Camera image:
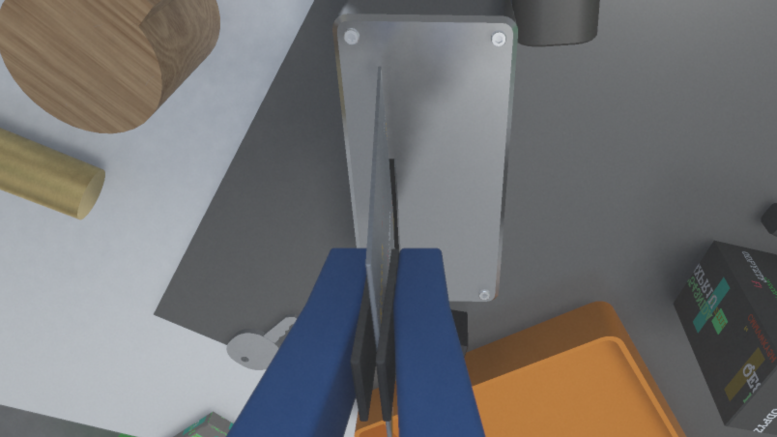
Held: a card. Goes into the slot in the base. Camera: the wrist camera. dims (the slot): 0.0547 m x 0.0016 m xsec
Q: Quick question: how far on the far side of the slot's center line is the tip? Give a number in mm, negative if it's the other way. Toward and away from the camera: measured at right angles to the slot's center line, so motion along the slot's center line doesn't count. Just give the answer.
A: -32
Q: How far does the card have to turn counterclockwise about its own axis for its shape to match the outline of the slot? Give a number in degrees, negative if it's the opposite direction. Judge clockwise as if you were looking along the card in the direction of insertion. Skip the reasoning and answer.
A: -1
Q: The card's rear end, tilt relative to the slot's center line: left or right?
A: right
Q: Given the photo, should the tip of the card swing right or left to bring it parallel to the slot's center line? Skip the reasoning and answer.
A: right
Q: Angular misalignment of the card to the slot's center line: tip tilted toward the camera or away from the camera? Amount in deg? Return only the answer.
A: toward, 1 deg
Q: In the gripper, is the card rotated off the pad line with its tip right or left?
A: left
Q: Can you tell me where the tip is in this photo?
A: (386,151)
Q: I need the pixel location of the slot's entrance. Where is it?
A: (395,230)
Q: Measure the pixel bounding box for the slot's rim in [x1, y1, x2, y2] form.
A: [389, 162, 401, 288]
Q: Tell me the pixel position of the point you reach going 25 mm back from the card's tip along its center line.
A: (385,197)
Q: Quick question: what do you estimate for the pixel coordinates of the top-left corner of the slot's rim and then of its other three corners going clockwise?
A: (389,162), (394,162), (401,288), (396,288)
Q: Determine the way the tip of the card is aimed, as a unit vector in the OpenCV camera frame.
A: [-0.08, -0.63, 0.77]
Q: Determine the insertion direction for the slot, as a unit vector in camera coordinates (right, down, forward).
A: [0.00, -0.61, 0.79]
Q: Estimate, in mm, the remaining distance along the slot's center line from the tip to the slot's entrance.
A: 4 mm
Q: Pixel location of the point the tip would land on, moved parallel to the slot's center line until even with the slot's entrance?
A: (388,145)
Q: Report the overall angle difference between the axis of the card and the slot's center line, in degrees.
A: 5 deg
